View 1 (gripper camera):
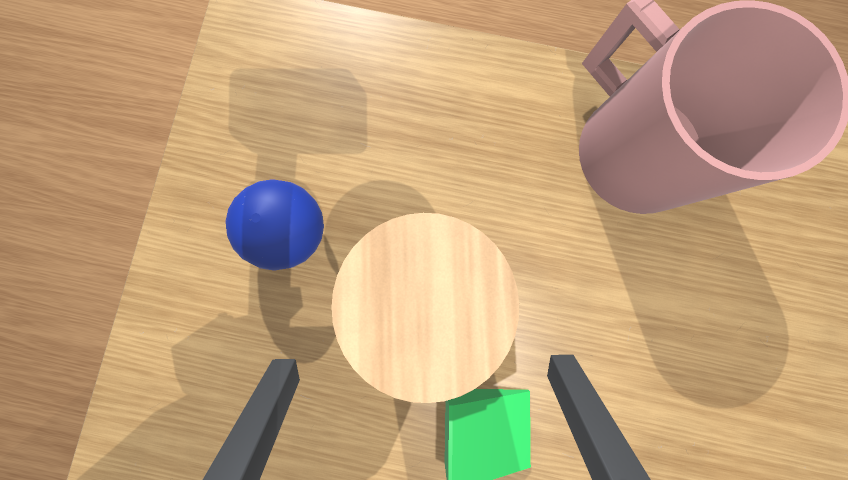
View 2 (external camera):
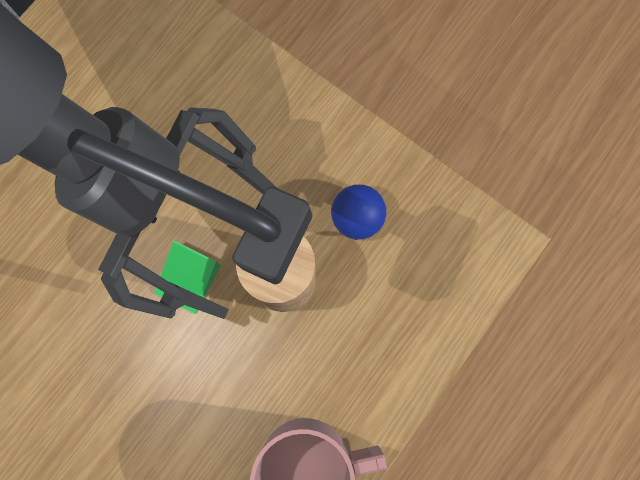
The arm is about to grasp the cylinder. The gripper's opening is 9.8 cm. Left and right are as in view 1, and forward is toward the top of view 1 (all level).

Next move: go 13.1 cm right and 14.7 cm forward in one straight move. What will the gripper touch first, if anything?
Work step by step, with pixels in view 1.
Path of the gripper's tip: [423, 368] to [724, 18]
Height above the table: 9.1 cm to 9.1 cm
After 2.8 cm, a finger hits the cylinder at [345, 304].
Answer: The cylinder
